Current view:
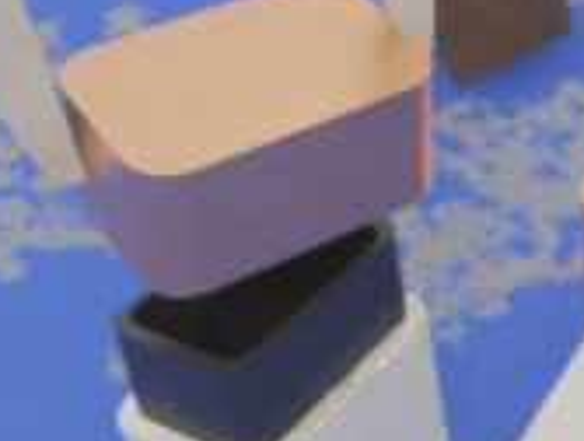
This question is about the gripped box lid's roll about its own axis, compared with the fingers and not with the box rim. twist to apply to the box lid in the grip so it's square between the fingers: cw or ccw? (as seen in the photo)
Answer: cw
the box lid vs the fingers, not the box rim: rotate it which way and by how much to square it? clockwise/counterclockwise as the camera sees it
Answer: clockwise, 9°
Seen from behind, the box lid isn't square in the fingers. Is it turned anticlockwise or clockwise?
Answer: anticlockwise
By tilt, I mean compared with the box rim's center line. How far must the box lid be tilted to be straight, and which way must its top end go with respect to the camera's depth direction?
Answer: 7 degrees, top end away from the camera
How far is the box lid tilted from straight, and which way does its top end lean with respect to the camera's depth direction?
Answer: 7 degrees, top end toward the camera
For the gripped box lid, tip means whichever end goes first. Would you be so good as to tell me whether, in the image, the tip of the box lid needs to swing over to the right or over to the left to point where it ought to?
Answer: It needs to swing 6° over to the right.
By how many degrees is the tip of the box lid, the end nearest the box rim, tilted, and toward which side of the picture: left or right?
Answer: 6° to the left
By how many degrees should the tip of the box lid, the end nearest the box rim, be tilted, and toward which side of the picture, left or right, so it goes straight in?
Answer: 6° to the right
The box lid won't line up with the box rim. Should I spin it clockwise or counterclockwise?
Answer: Spin it 21° counterclockwise.
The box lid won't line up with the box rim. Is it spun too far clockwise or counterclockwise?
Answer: It's spun 21° too far clockwise.
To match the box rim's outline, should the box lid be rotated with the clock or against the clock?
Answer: against
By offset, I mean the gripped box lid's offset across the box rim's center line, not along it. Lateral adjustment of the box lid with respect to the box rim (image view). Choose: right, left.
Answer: Left
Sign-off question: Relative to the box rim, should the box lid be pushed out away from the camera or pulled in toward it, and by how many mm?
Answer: In toward the camera, 2.6 mm
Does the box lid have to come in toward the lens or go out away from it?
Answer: in
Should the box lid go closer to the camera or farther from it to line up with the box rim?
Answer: Closer
